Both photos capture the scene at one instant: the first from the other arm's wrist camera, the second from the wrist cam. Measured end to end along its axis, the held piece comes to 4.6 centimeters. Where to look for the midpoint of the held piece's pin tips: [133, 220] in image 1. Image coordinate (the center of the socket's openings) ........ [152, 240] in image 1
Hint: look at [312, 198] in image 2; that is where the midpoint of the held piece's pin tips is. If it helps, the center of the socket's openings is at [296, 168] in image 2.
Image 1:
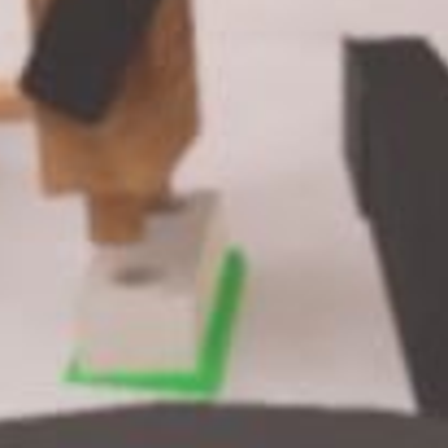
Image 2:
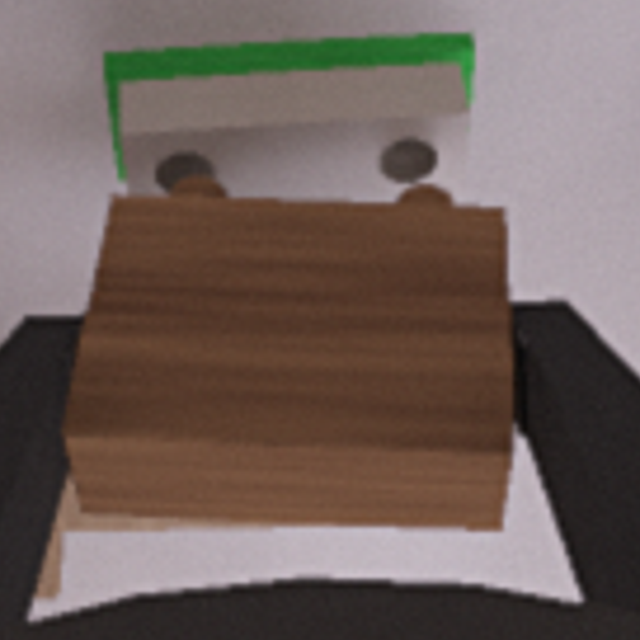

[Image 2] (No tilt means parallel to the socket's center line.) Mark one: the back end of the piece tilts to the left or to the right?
left
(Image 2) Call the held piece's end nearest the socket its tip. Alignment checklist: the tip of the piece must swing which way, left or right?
left
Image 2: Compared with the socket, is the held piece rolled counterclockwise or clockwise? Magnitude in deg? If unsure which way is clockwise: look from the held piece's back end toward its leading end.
0.0°
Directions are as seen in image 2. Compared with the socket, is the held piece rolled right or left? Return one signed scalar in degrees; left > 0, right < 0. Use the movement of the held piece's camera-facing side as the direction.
0.0
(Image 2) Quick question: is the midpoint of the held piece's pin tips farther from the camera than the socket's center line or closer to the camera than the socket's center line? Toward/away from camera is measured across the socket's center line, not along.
farther
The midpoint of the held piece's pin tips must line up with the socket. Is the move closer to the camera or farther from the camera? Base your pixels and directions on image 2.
closer
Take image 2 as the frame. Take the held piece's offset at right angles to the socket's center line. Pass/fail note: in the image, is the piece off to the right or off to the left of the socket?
Off to the right
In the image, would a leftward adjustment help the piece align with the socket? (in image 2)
Yes
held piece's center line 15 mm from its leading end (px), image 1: [125, 114]
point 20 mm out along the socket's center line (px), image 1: [139, 104]
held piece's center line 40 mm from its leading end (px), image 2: [291, 441]
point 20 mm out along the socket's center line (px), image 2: [307, 278]
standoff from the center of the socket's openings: 4 mm
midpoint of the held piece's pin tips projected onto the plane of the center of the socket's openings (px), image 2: [310, 179]
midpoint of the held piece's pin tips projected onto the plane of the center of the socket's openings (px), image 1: [135, 245]
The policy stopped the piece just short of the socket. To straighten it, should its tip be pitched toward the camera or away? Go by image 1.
Its tip should be pitched away from the camera.
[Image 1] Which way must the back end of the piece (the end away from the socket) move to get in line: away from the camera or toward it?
Toward it
